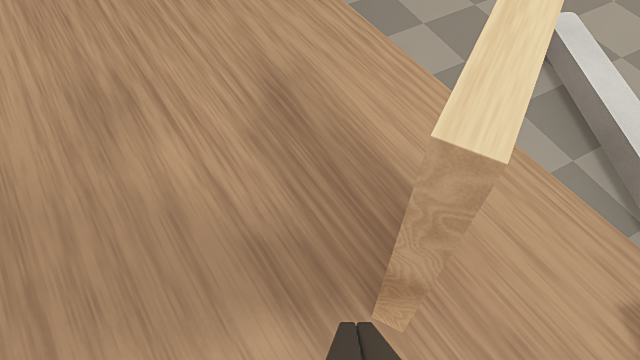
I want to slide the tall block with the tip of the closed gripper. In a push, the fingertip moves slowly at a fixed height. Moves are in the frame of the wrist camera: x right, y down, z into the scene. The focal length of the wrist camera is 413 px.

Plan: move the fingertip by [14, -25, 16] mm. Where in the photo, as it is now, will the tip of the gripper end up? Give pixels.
[389, 253]

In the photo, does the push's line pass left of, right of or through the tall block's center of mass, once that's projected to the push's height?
Left of it

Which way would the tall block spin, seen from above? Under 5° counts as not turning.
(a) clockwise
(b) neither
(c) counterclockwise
a
